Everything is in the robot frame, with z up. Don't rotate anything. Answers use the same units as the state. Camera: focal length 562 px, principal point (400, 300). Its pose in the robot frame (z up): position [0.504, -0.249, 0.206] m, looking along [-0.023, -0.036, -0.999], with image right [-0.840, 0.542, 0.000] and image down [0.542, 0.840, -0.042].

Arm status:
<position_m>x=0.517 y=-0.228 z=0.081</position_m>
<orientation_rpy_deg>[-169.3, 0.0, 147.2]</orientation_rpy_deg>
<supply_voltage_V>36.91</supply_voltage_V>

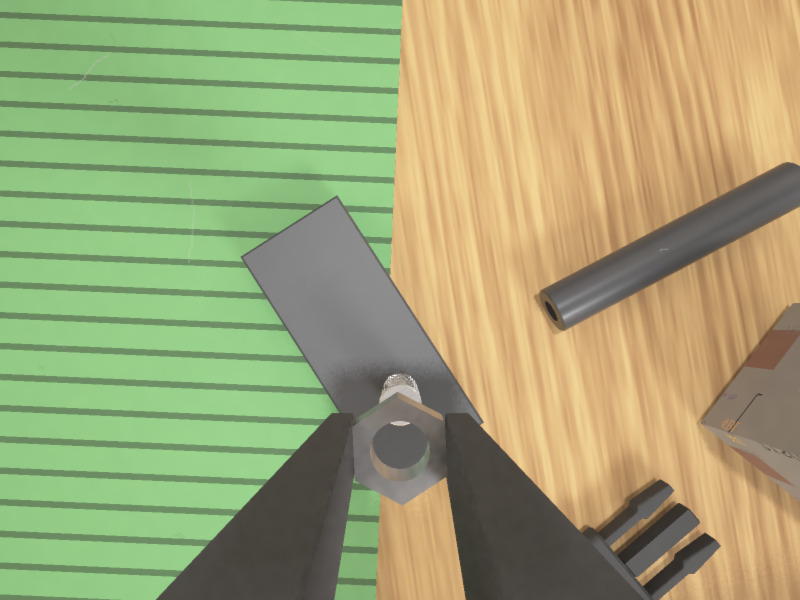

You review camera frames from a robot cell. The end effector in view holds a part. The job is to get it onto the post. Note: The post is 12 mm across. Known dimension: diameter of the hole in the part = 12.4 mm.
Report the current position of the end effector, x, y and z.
x=0.517 y=-0.228 z=0.081

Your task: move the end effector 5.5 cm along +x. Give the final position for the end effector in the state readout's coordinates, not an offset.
x=0.572 y=-0.228 z=0.081
